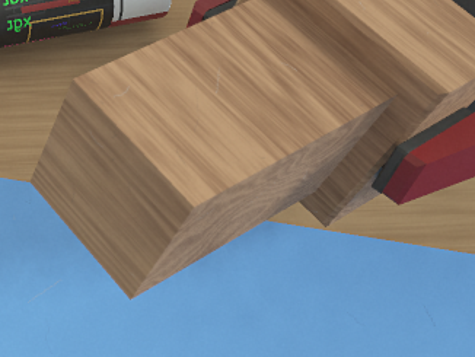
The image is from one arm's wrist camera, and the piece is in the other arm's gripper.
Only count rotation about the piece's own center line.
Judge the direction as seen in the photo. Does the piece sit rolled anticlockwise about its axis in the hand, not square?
no
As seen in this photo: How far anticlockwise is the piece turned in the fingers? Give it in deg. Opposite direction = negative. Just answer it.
-7.9
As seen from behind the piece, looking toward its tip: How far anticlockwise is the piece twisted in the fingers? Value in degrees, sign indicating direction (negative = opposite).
7.9
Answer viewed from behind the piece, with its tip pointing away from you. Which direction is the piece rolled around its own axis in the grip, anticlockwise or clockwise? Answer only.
anticlockwise
